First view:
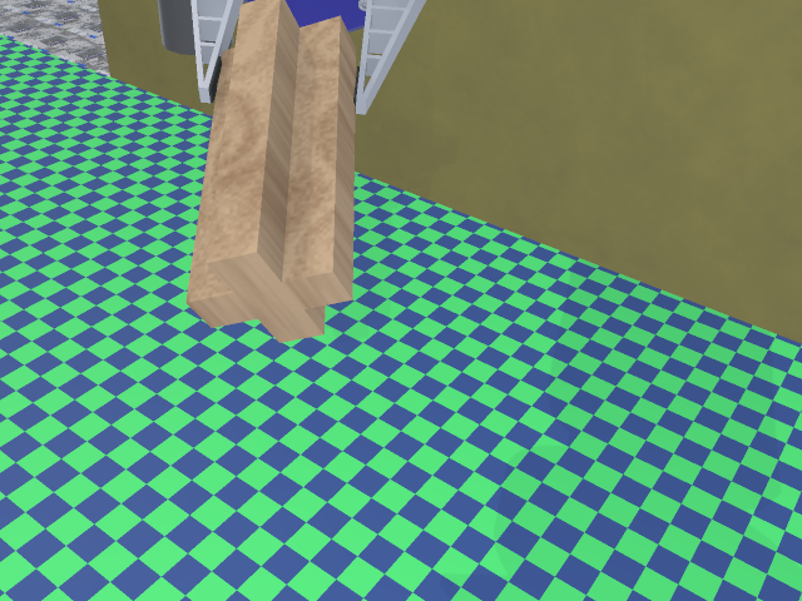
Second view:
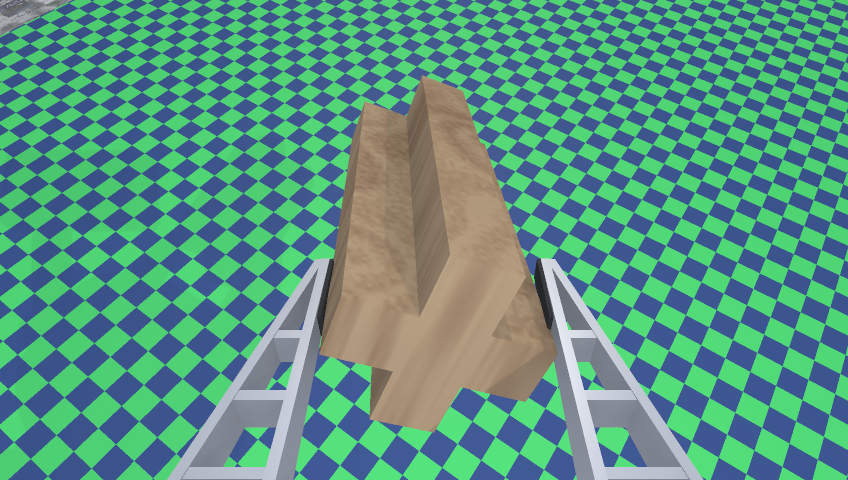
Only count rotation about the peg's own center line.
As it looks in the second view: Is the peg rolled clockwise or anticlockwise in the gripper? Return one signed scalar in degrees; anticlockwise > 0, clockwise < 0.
-22
